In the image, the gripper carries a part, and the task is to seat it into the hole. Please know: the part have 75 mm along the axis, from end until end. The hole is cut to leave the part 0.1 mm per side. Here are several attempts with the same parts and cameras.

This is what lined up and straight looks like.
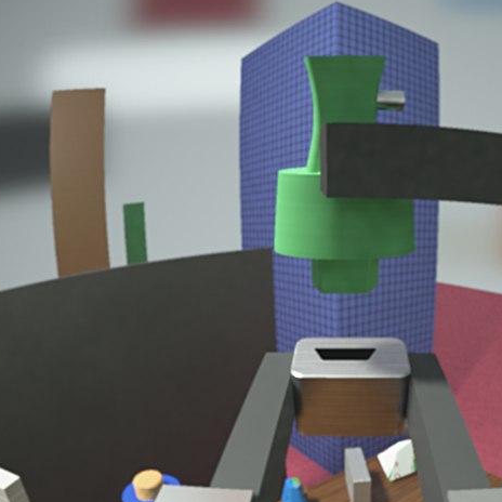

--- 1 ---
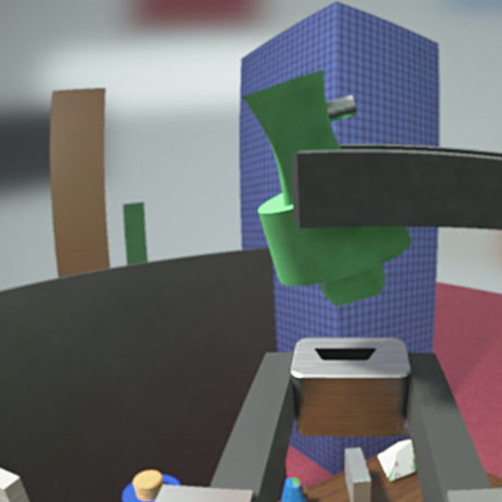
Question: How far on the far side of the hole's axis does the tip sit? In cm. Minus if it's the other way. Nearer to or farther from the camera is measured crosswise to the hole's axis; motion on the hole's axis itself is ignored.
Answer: 0.4
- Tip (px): (356, 294)
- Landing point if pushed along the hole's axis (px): (355, 349)

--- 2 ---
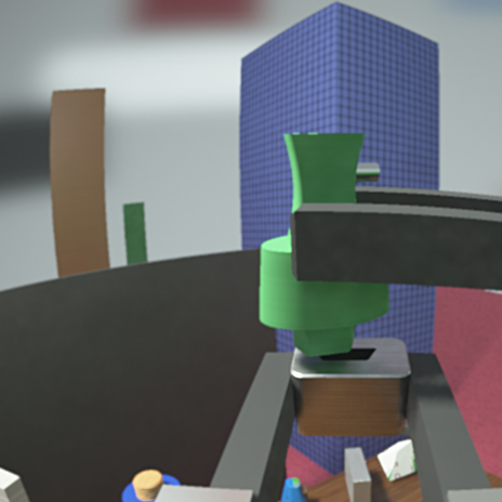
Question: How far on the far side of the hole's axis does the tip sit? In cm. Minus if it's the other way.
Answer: 0.1
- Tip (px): (326, 348)
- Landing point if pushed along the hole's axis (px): (326, 353)

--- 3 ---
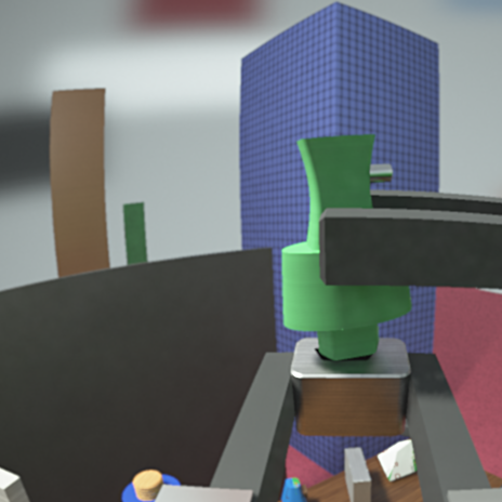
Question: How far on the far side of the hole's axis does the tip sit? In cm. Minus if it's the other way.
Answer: 0.0
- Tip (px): (352, 352)
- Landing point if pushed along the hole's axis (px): (352, 354)

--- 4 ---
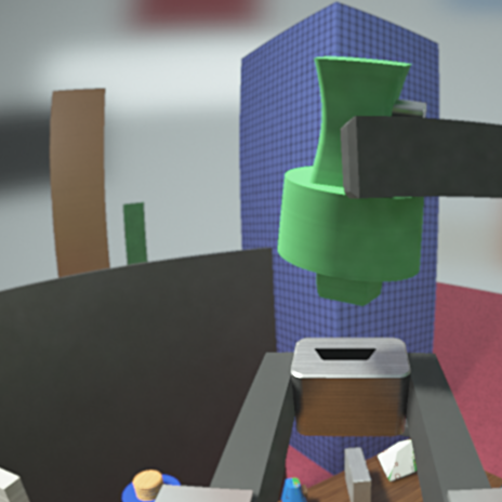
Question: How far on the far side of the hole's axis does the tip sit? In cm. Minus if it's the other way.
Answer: -0.2
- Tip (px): (344, 294)
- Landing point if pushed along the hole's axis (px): (345, 357)

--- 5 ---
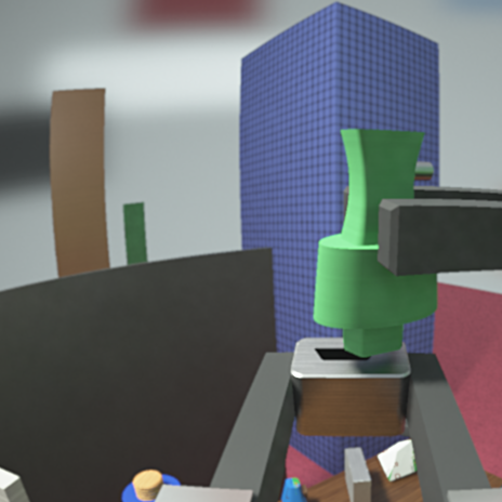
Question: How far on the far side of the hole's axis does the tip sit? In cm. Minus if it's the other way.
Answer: -0.1
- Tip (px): (376, 348)
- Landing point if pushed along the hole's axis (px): (376, 355)

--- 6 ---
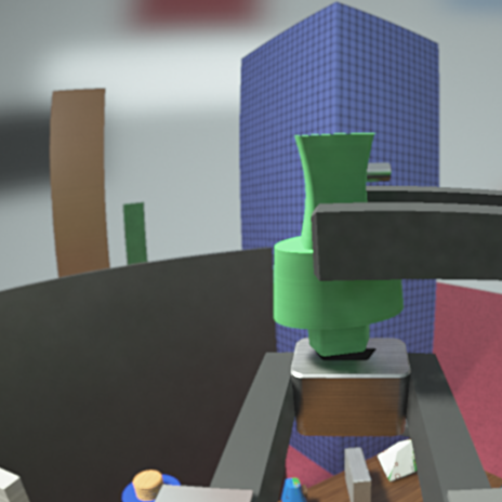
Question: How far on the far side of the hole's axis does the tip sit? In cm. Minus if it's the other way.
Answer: 0.1
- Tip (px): (341, 347)
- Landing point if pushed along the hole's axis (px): (341, 352)

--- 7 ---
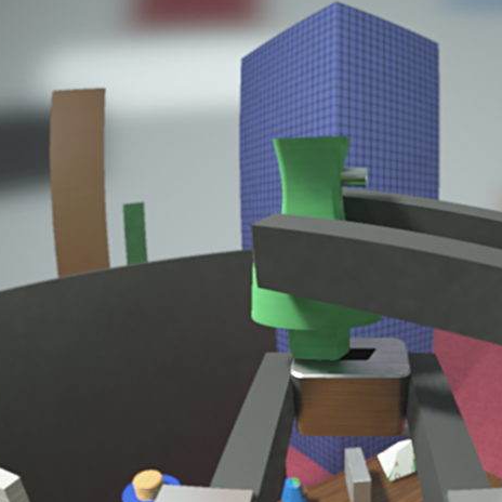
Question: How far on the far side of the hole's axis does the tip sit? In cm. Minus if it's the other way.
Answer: -0.1
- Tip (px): (317, 354)
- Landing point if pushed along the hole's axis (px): (317, 356)
